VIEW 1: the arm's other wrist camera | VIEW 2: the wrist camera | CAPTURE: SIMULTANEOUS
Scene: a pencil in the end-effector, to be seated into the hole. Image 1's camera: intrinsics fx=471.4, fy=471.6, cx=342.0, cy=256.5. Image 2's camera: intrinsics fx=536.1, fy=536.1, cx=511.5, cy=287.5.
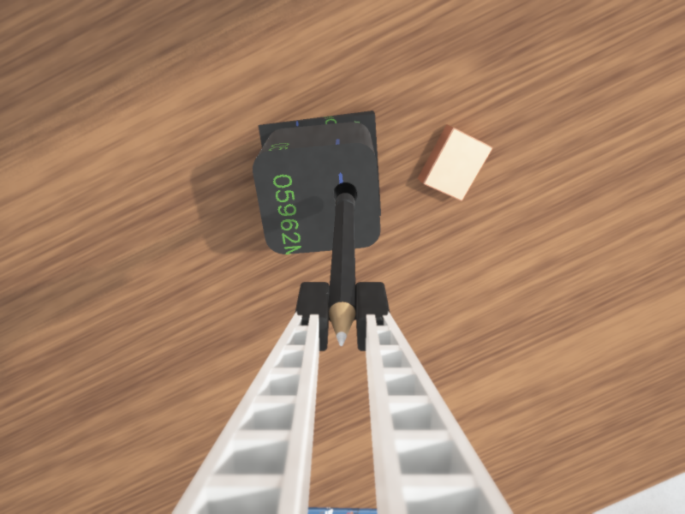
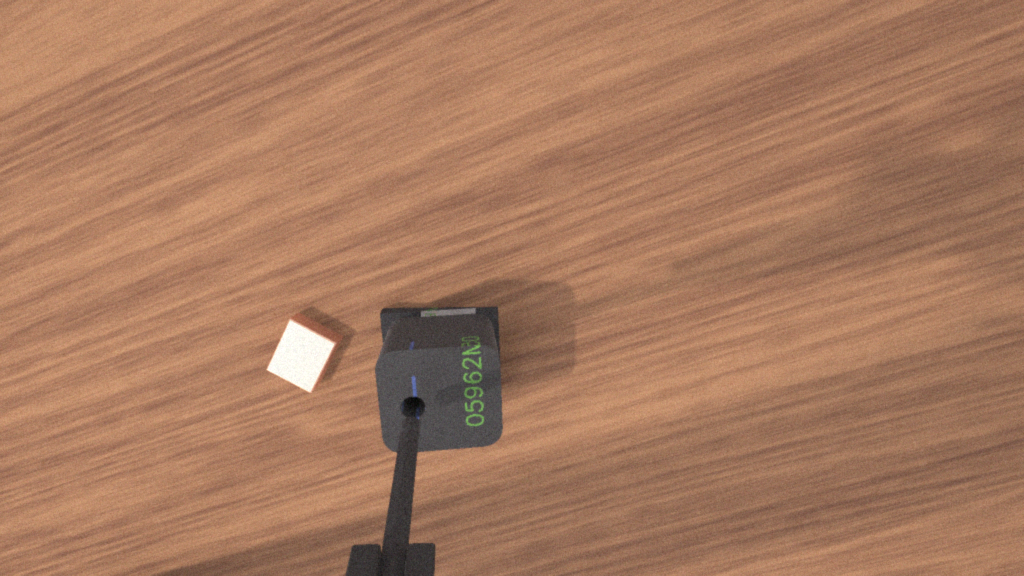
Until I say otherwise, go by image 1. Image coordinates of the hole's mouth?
(345, 194)
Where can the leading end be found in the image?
(345, 201)
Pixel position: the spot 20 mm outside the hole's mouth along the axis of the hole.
(345, 212)
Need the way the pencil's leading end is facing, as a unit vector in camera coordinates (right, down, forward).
[0.01, -0.44, 0.90]
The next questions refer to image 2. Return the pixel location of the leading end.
(411, 423)
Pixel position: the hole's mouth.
(413, 407)
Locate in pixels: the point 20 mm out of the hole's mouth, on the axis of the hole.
(409, 433)
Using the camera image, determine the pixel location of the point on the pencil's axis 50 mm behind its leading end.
(400, 509)
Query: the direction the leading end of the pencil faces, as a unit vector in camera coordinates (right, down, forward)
[-0.11, -0.28, 0.95]
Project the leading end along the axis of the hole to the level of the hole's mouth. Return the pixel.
(413, 409)
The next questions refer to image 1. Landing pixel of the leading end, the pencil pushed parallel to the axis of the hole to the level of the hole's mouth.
(345, 191)
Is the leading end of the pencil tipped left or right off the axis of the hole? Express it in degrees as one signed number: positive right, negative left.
1
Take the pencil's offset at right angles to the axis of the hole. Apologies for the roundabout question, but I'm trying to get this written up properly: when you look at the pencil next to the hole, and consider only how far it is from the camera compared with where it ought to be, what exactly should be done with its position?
Move it farther from the camera
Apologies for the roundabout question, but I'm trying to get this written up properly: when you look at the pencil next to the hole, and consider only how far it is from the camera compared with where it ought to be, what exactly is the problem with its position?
It's too close to the camera
